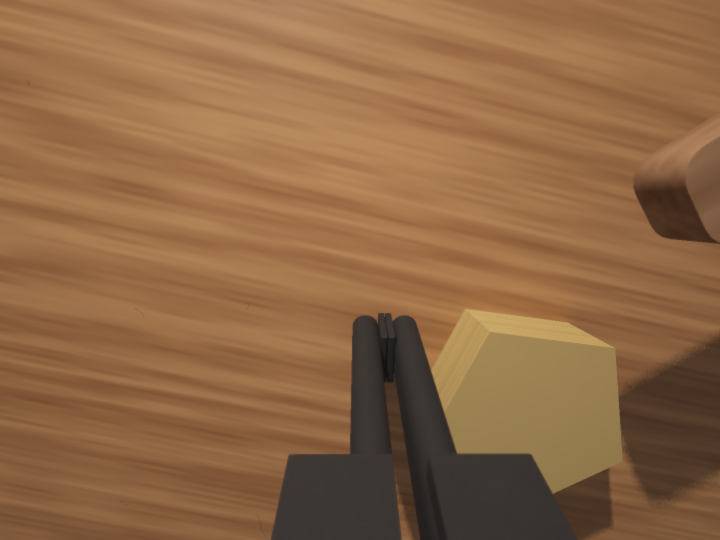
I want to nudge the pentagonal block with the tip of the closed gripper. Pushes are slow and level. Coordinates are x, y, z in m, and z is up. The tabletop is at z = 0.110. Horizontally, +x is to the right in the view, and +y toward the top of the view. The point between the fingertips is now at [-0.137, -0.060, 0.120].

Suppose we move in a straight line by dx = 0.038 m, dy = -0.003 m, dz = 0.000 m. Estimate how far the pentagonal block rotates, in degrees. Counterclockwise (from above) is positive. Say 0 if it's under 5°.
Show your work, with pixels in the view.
The push goes from [383, 334] to [488, 340].
In the view, it goes mostly right.
The center of mass is at [516, 399]. Projected to the push's height, it's at [512, 394].
The push's line passes above the center of mass.
Pushing right, above the center of mass, turns it clockwise.
Answer: -21

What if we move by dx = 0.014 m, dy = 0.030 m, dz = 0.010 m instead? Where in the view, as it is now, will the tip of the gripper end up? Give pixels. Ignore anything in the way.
[431, 254]
